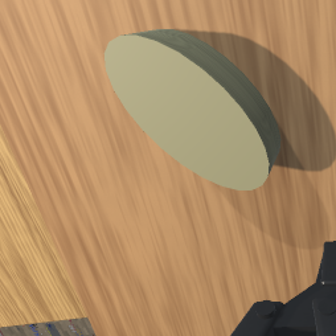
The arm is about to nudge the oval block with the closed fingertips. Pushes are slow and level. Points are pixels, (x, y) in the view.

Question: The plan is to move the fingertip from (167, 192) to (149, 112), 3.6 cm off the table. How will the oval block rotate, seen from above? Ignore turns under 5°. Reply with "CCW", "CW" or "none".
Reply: CW

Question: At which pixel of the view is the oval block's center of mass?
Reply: (204, 108)

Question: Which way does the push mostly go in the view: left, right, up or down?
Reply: up
